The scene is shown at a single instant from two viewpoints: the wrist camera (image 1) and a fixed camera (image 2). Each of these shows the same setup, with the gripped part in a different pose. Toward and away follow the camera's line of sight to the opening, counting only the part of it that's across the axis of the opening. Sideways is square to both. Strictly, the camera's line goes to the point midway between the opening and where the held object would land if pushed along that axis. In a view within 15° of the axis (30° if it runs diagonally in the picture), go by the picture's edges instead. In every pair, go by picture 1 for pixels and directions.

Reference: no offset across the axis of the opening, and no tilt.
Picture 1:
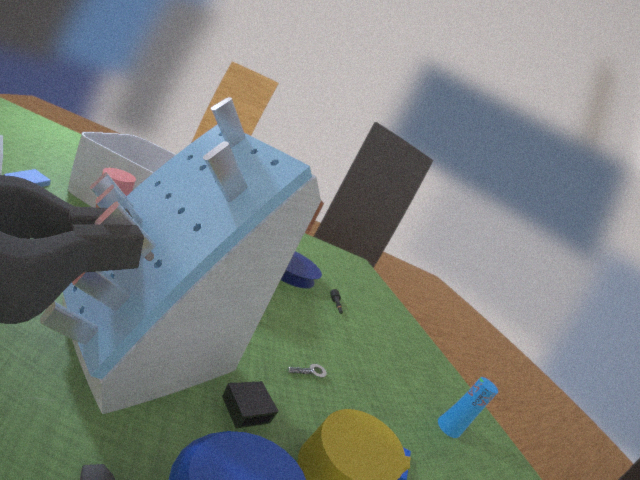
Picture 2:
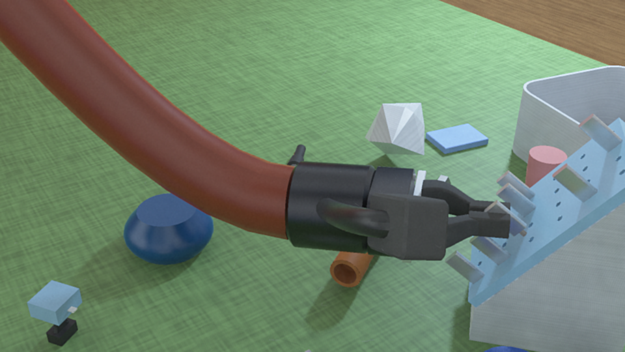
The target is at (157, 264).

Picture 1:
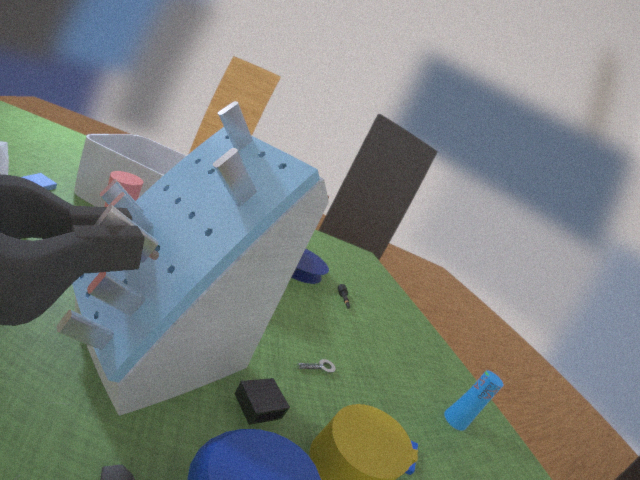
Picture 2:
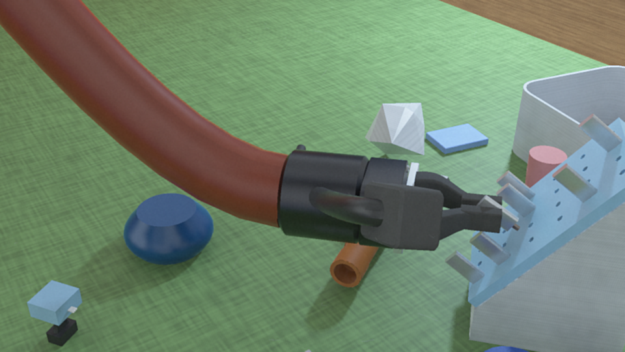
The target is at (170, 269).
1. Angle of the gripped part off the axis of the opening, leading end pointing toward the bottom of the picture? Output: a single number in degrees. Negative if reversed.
-6
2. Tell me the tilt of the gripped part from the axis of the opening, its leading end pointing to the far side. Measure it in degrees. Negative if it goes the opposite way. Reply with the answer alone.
-7
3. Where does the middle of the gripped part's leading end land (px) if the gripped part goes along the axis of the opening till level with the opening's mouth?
(171, 268)

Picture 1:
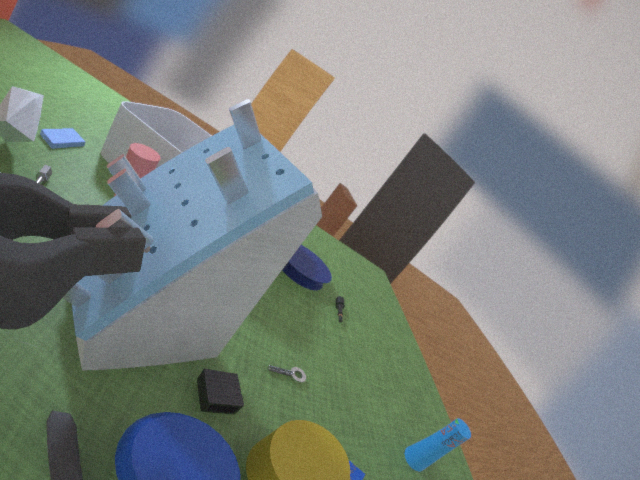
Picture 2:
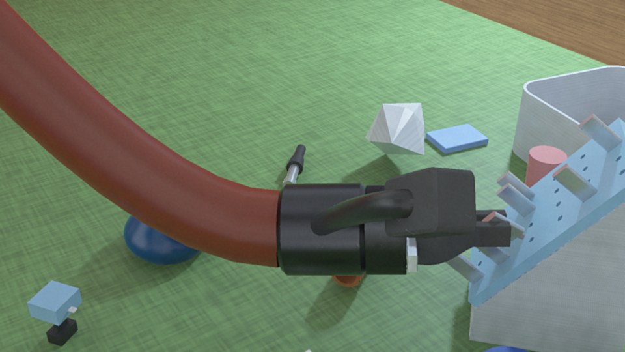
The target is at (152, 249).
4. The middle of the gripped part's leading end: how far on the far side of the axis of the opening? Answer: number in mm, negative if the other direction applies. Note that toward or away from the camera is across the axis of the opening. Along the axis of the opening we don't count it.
-7.0
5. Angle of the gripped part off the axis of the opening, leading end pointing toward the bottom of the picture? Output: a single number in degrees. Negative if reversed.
-6
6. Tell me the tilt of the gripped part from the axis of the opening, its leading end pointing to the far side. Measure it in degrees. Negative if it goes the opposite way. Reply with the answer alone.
16
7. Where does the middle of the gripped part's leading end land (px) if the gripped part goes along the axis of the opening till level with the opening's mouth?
(157, 259)

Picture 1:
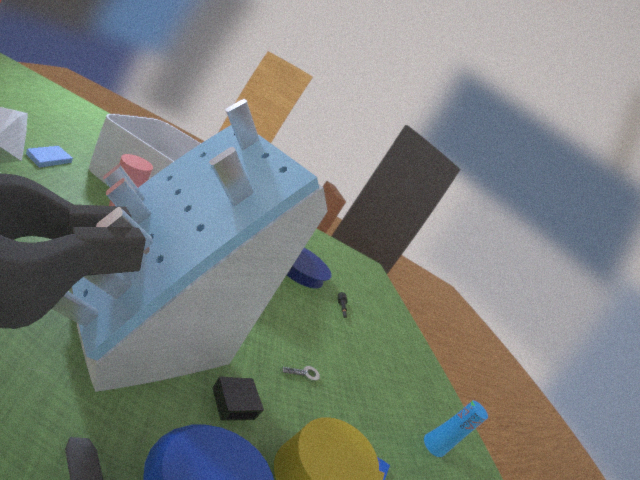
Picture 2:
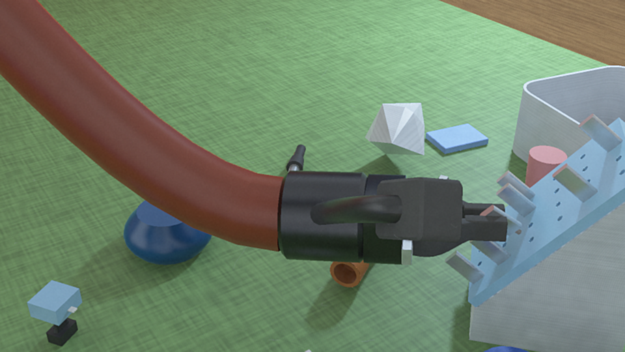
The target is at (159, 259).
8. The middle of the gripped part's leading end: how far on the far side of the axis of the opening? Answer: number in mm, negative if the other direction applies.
0.3
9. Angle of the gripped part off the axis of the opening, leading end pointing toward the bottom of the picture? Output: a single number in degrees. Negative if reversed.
-3
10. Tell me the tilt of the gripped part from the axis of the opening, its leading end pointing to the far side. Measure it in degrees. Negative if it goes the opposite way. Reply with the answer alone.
15
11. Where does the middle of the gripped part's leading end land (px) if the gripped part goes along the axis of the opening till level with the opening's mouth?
(157, 260)
